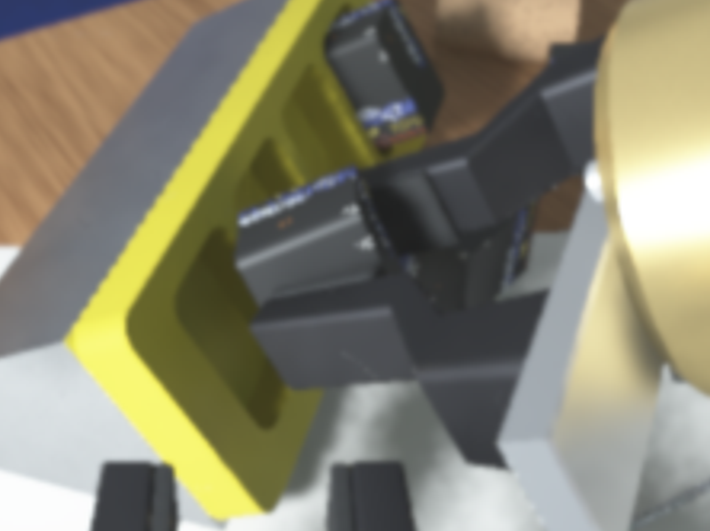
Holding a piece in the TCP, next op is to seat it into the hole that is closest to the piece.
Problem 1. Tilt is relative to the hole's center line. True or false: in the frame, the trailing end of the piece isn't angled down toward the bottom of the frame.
True
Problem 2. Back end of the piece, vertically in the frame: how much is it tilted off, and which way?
7°, up
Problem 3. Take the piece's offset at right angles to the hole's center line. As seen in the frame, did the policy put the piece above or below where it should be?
Above
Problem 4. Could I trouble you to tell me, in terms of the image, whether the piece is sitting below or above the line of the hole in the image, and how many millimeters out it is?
Above, 4 mm
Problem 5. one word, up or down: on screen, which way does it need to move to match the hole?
down
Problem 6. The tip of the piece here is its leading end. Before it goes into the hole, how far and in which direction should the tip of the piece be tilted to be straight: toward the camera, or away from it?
20° away from the camera
